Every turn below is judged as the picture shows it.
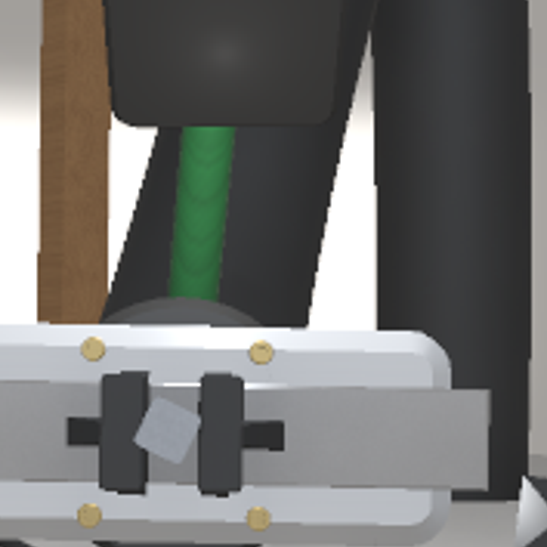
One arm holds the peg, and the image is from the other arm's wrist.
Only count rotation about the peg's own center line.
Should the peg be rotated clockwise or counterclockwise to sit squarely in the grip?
Counterclockwise

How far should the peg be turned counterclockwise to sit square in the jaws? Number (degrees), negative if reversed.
24

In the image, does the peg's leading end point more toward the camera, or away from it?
Toward
